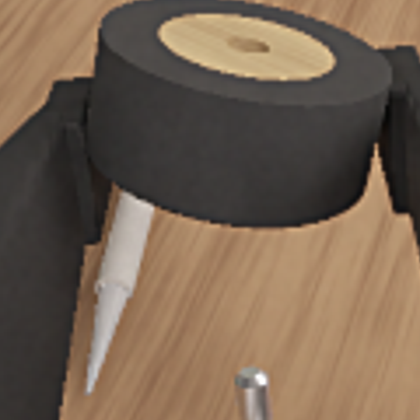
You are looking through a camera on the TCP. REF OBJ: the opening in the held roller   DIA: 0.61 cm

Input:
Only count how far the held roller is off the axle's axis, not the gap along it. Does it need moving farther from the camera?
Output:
No.

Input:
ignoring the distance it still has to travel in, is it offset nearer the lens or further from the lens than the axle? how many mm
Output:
further from the lens, 5 mm

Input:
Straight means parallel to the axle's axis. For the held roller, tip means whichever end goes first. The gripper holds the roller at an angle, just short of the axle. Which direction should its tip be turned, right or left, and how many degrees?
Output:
Right, 15.5 degrees

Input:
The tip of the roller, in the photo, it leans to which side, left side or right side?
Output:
left

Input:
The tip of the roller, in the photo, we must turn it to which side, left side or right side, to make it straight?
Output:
right
